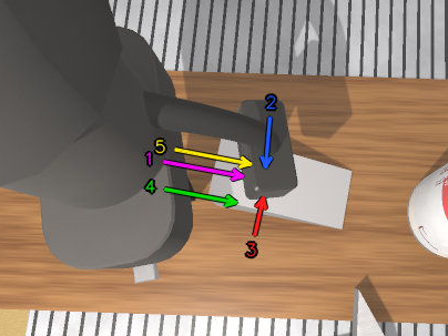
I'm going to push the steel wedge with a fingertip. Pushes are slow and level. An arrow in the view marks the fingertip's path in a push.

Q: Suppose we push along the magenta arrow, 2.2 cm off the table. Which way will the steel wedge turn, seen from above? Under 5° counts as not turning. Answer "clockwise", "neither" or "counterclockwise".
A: neither
